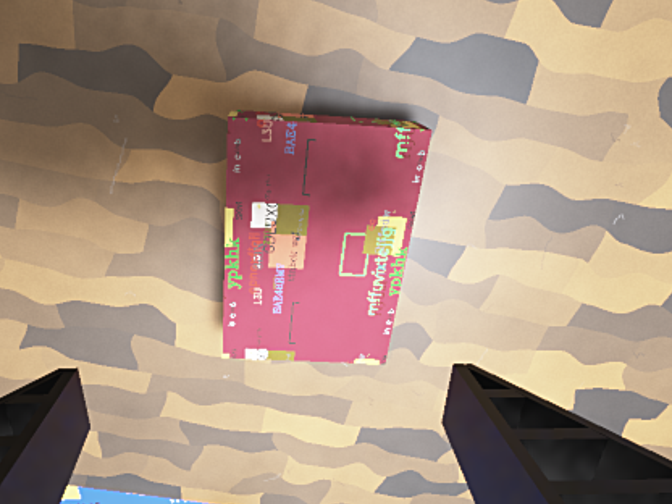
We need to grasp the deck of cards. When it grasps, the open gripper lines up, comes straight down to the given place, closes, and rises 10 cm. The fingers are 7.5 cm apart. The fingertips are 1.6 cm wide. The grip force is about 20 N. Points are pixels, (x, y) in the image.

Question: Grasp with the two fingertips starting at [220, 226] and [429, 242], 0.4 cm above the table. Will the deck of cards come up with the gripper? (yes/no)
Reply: yes
